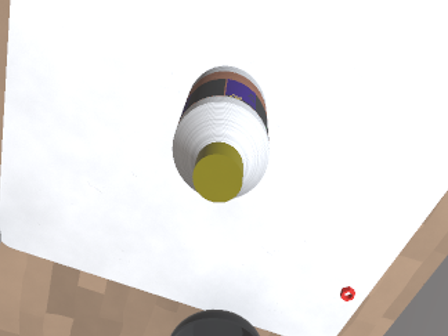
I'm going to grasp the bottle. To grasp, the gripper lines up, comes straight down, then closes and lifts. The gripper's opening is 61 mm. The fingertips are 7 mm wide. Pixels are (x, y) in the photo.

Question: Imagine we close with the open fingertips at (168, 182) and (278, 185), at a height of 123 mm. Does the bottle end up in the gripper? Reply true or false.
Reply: false
